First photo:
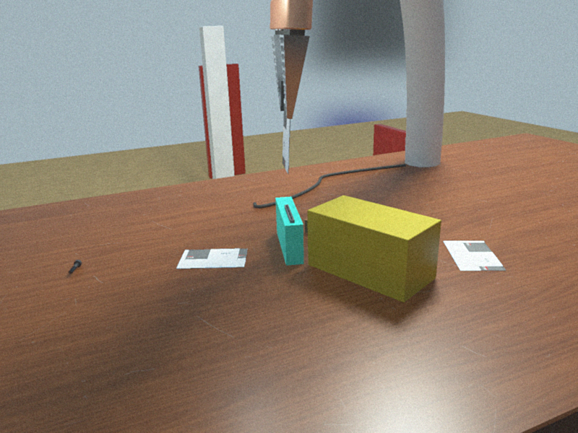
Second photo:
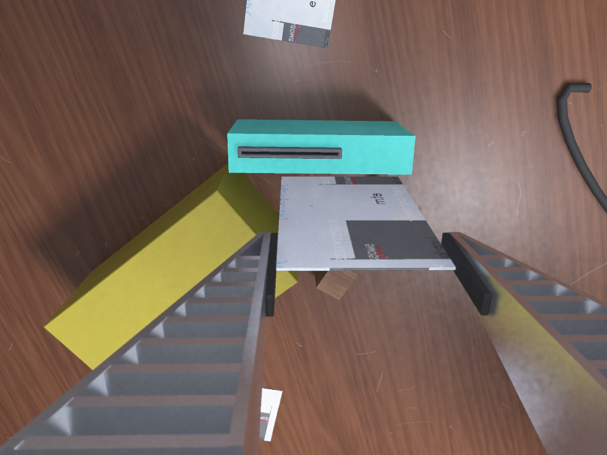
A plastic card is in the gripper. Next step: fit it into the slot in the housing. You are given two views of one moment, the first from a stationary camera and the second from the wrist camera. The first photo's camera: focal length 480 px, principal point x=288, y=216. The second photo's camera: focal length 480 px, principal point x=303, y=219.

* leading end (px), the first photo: x=285, y=168
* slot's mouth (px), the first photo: x=289, y=211
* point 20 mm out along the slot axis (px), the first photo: x=288, y=197
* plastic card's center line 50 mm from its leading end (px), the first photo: x=286, y=130
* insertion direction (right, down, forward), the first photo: [0.03, 0.93, 0.36]
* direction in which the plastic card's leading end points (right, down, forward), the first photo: [-0.03, 0.93, 0.35]
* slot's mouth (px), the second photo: x=290, y=153
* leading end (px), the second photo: x=339, y=177
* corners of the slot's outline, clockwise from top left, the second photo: x=242, y=151, x=336, y=152, x=336, y=155, x=242, y=154
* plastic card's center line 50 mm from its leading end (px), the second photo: x=352, y=220
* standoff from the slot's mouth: 51.8 mm
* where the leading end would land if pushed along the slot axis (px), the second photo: x=331, y=153
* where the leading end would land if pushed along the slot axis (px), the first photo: x=286, y=205
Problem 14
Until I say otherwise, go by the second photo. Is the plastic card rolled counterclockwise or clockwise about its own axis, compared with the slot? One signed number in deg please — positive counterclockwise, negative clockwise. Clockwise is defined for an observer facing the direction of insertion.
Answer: +1
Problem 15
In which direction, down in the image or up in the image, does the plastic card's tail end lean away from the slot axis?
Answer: down
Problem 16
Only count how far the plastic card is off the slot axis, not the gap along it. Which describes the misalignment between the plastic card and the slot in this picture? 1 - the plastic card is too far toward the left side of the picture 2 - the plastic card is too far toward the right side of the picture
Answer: 2
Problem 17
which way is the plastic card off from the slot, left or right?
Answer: right
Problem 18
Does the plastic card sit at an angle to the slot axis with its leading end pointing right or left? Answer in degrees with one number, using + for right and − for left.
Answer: 0
